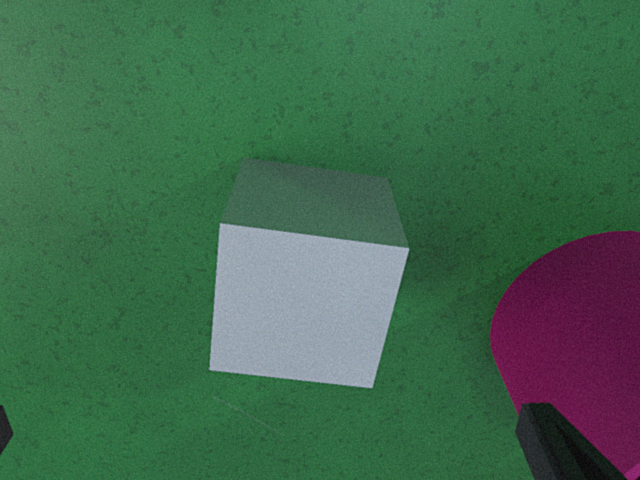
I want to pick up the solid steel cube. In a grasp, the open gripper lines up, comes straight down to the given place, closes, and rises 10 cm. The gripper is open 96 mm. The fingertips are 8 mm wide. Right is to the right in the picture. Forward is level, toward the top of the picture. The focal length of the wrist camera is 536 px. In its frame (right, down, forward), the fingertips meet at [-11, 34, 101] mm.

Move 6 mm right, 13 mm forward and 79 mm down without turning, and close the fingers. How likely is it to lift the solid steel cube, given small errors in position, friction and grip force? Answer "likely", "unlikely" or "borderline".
borderline

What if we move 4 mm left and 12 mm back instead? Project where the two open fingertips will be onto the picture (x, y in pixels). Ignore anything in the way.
[7, 461] and [489, 460]

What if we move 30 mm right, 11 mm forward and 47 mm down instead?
[205, 248] and [580, 248]

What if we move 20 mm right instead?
[116, 418] and [623, 416]

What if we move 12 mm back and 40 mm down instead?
[97, 334] and [460, 333]
